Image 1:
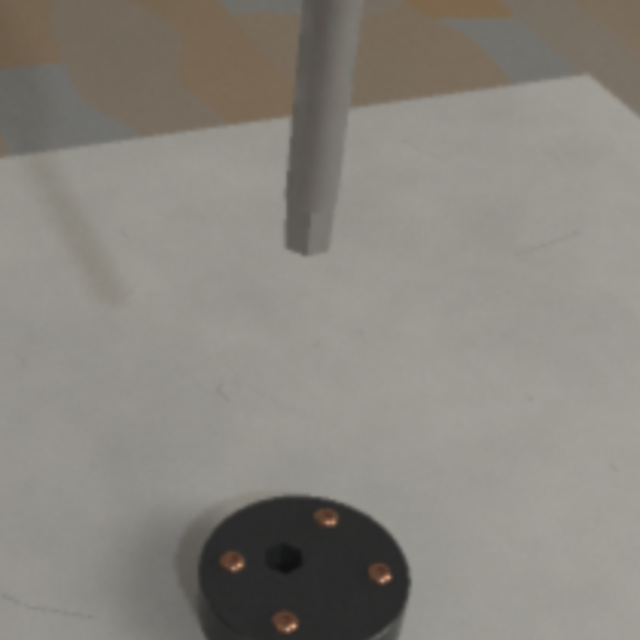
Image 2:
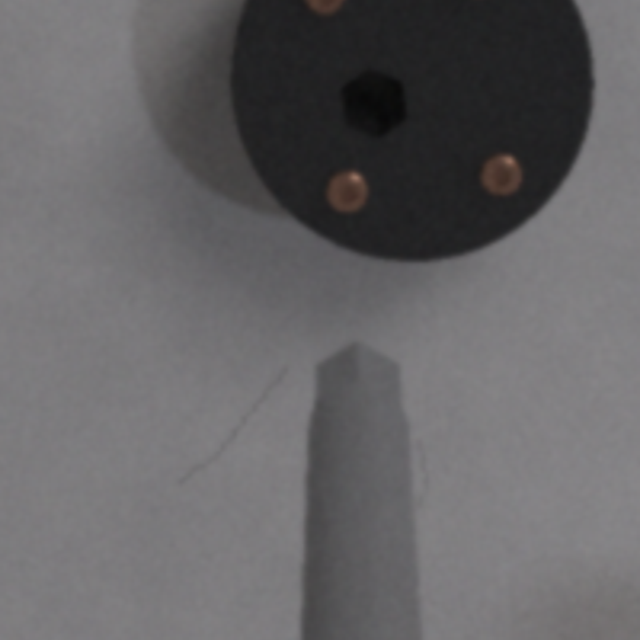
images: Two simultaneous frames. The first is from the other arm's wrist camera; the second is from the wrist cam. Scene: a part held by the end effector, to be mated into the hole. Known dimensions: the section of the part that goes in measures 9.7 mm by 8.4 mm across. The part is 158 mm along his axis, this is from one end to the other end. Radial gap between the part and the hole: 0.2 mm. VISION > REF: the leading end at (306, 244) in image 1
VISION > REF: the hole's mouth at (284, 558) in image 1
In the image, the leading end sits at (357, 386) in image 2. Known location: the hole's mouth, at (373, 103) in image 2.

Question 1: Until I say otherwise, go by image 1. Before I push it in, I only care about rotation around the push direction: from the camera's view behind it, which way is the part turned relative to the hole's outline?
Clockwise
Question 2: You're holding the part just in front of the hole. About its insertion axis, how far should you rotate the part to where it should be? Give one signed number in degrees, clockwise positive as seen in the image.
-6°
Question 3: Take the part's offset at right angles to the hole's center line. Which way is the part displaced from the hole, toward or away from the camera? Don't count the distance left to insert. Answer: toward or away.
away
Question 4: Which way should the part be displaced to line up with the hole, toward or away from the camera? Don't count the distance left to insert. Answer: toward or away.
toward
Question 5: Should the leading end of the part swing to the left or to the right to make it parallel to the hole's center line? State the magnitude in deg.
0°
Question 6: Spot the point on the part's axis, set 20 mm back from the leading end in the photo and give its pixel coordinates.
(316, 149)
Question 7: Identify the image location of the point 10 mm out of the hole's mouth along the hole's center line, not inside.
(287, 529)
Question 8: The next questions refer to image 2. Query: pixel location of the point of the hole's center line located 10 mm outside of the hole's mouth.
(374, 126)
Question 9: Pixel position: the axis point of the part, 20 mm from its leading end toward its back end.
(359, 481)
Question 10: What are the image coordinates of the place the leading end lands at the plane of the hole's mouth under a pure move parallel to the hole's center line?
(354, 113)
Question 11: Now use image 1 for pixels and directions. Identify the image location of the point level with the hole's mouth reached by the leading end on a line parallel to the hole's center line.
(273, 552)
